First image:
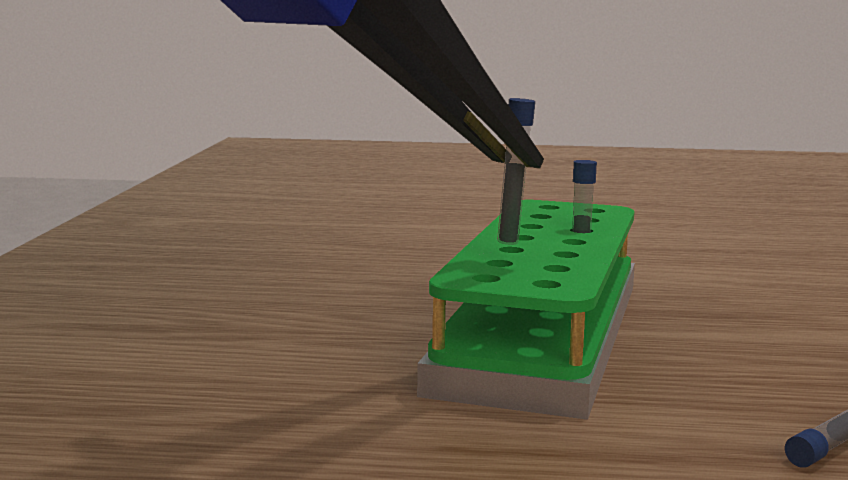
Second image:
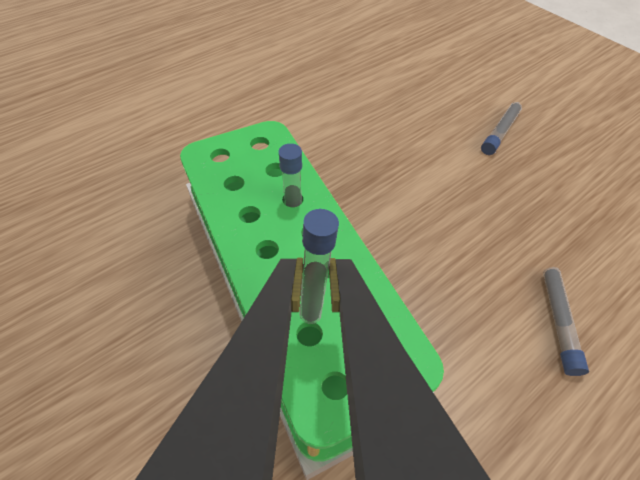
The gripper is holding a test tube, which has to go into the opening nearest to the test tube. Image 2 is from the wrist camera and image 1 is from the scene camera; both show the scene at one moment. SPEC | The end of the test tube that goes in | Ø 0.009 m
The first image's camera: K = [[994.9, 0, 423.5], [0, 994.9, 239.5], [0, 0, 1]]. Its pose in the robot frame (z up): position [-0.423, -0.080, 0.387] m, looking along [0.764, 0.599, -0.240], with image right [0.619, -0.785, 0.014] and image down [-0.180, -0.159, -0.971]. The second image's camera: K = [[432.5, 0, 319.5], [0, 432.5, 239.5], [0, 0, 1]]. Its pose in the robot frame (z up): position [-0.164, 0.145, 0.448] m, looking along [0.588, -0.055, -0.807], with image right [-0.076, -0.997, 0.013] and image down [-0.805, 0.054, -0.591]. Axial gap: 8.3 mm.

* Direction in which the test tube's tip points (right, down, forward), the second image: [-0.07, 0.61, 0.79]
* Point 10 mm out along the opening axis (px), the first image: (500, 240)
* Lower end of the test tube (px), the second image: (310, 315)
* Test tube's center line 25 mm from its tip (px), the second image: (314, 282)
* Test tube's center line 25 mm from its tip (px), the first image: (513, 183)
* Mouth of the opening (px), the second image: (309, 333)
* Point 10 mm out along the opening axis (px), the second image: (309, 323)
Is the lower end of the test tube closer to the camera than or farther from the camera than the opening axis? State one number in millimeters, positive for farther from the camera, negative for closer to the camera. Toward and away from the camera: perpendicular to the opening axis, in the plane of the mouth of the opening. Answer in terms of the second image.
4.5
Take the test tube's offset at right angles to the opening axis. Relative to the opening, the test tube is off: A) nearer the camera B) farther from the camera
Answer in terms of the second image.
B
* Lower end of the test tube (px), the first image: (507, 242)
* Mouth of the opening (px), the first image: (499, 263)
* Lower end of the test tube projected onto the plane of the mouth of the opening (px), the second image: (310, 323)
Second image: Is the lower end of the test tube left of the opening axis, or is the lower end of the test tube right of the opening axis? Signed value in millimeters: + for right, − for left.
0.5
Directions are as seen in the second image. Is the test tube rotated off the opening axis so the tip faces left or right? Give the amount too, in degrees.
3.5° left
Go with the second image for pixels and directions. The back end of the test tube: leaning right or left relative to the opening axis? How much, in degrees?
3.5° right
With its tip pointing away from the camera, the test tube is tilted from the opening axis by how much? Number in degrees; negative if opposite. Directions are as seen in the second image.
-1.4
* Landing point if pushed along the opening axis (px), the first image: (506, 261)
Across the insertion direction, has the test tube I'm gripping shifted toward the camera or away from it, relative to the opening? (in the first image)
It has shifted away from the camera.
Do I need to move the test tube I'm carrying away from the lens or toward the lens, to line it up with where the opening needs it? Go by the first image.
I need to move it toward the lens.
